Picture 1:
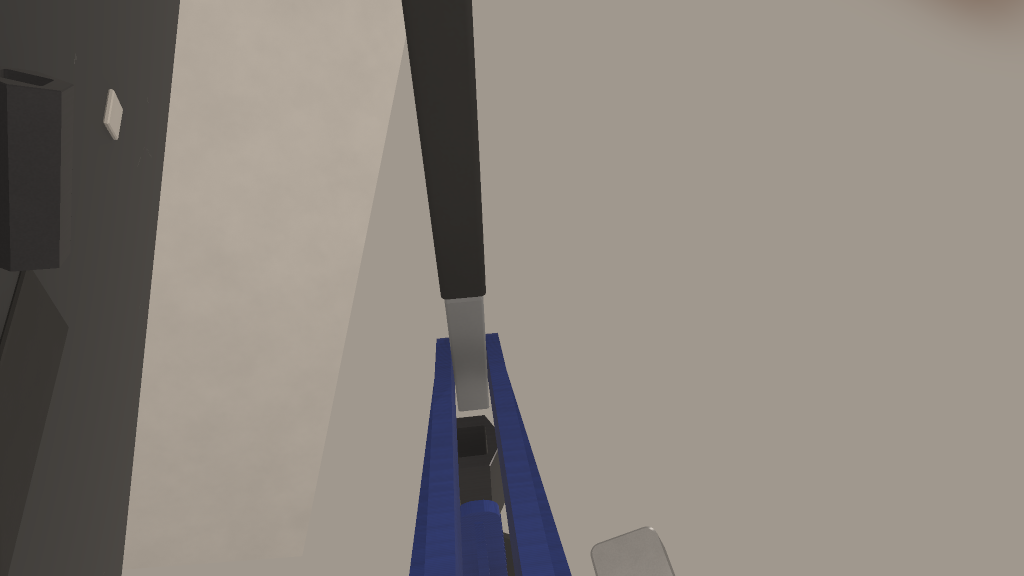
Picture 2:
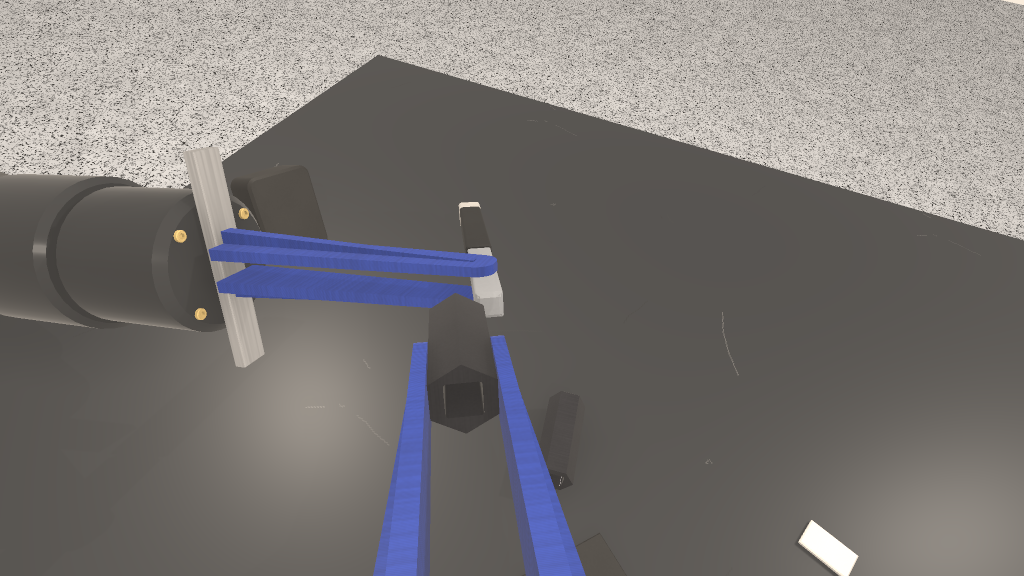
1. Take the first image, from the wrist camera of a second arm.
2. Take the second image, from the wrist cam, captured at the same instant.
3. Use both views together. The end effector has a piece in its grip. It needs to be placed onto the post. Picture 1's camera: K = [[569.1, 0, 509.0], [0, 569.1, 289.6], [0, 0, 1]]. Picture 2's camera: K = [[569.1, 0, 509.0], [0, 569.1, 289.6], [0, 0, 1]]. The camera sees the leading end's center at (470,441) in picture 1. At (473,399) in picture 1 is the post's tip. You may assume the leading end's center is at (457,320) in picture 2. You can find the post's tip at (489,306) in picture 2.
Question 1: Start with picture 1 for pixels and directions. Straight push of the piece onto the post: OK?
Not yet. Move the piece 2.0 mm to the right and 11.2 mm away from the viewer. Then guide it straight on.
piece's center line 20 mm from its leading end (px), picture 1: (473,471)
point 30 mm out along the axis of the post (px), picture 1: (477,446)
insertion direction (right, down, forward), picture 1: [0.00, -0.69, -0.72]
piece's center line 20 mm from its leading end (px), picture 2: (459,349)
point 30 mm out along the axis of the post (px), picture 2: (498,347)
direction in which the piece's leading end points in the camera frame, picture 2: [-0.12, -0.37, 0.92]
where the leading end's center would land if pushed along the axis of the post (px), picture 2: (457,314)
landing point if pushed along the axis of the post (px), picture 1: (469,432)
